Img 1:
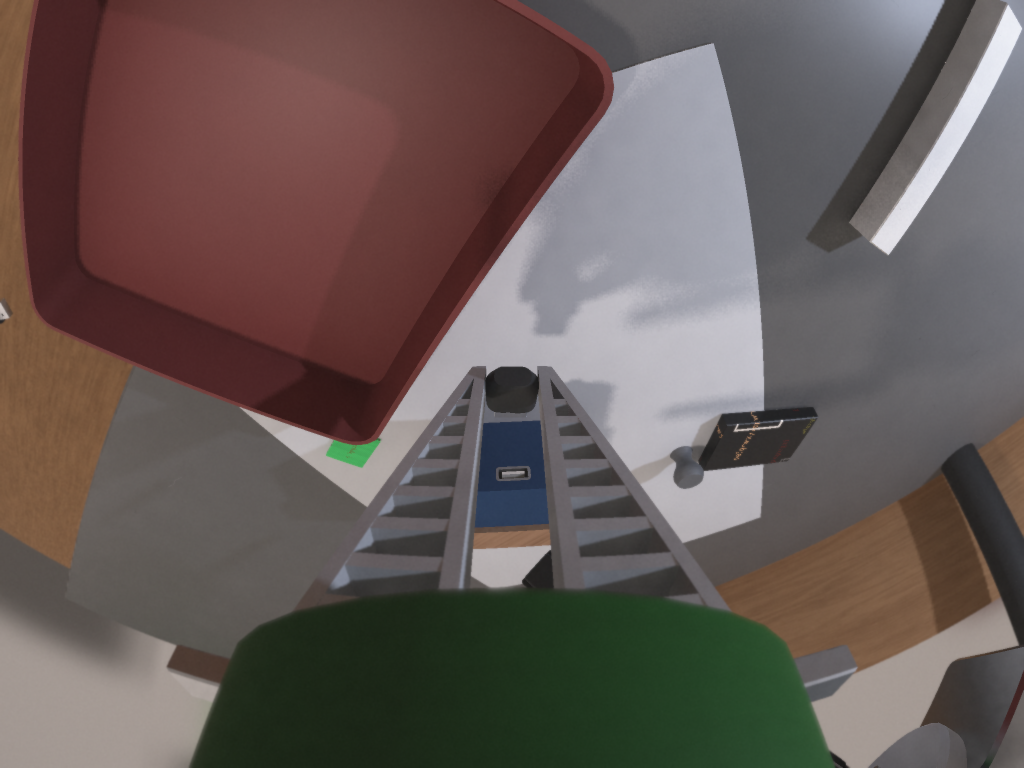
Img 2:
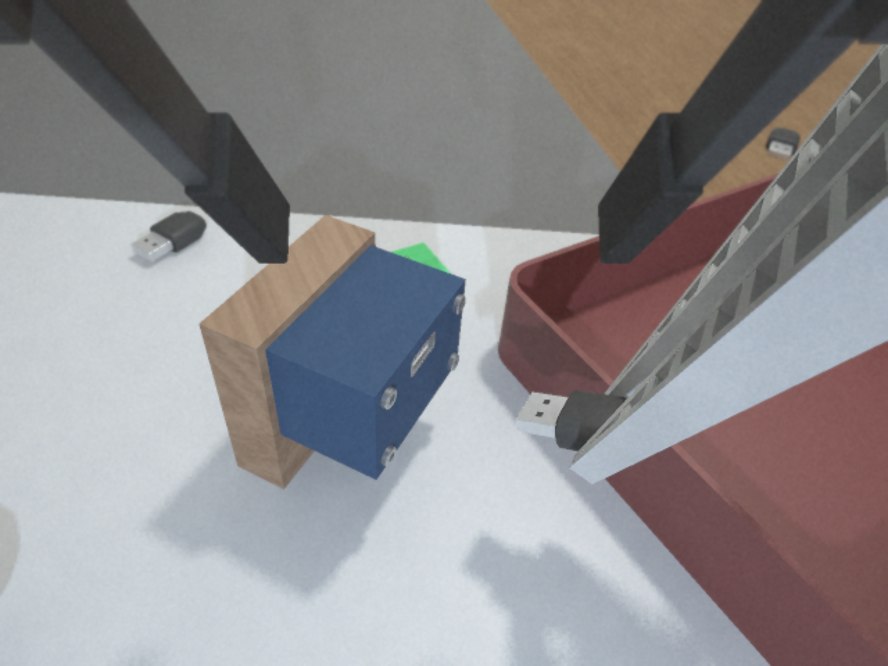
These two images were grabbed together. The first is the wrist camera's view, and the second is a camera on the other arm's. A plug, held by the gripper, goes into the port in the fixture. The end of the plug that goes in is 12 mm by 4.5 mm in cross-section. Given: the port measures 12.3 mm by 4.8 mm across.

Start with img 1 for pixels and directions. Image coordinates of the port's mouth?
[513, 473]

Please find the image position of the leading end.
[510, 412]

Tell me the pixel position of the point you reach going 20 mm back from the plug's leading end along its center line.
[511, 390]

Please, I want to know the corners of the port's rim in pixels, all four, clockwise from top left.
[498, 469], [527, 468], [528, 477], [498, 479]

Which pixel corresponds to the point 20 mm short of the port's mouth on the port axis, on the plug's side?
[513, 445]

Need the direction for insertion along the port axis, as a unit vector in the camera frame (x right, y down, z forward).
[0.00, 0.69, 0.72]

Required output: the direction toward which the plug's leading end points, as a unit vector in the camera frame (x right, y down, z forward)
[-0.03, 0.41, 0.91]

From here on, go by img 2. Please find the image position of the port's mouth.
[423, 354]

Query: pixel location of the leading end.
[525, 411]

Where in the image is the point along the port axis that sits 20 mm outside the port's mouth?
[487, 380]

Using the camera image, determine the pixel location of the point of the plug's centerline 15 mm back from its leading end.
[577, 420]

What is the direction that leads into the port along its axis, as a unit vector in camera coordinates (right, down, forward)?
[-0.89, -0.35, 0.28]

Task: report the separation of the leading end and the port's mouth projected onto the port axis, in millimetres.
32

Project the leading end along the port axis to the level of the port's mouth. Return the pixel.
[423, 369]

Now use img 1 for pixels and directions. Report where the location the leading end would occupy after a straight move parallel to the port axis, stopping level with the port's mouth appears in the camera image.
[510, 459]

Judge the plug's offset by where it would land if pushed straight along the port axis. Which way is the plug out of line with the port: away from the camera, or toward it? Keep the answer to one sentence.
It is out of line away from the camera.

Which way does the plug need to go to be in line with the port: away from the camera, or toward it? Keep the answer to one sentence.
It needs to go toward the camera.

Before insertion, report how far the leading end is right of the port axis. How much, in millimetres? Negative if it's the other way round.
-1

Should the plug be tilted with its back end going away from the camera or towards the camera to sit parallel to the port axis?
away

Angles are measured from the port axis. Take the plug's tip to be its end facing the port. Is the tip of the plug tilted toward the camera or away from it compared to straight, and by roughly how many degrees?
Away from the camera, 19.3°
